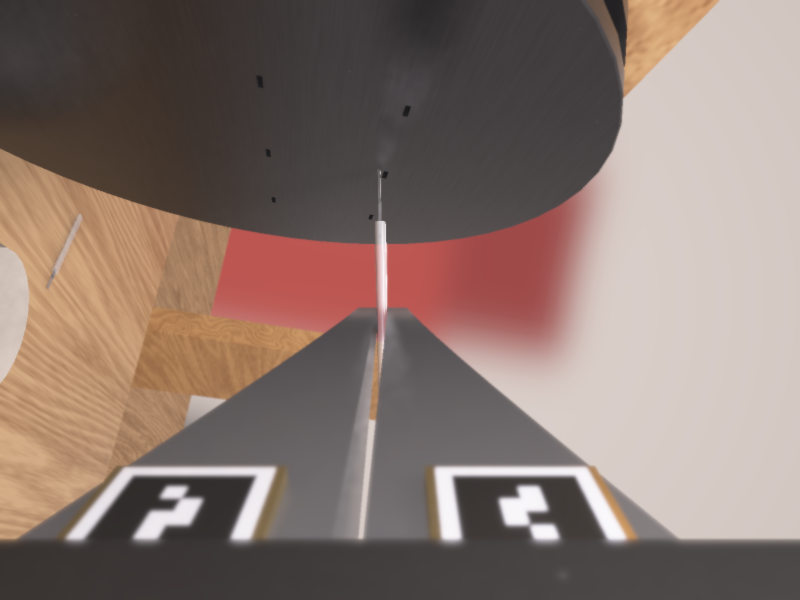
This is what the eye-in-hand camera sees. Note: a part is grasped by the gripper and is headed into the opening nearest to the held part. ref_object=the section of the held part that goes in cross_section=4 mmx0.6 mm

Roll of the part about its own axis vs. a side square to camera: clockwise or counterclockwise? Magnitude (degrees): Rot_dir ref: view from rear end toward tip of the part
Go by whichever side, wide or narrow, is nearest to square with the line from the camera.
Can't tell exactly from this view: probably between 12 degrees clockwise and 19 degrees counterclockwise. I'd look again from closer, or from another side.

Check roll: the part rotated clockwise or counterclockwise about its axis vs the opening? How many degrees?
Hard to tell from this view: probably between 10 degrees clockwise and 21 degrees counterclockwise. A closer look or another angle would help.

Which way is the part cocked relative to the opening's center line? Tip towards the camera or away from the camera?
Towards

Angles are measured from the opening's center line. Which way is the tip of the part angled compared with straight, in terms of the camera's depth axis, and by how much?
Toward the camera, 2°

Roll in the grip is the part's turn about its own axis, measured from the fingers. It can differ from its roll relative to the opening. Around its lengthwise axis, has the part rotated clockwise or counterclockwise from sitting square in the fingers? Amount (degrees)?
Unclear from this view: probably between 16 degrees clockwise and 15 degrees counterclockwise. A closer look or another angle would help.

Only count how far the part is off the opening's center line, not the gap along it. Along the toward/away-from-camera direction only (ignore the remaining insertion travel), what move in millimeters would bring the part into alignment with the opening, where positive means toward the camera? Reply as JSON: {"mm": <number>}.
{"mm": -2.9}

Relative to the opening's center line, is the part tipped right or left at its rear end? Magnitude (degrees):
Right, 9 degrees

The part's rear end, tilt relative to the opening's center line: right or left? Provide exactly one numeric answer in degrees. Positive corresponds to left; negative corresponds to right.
-9
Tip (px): (379, 171)
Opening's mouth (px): (385, 174)
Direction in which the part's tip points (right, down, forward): [-0.03, -0.99, 0.17]
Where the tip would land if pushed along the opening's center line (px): (379, 169)
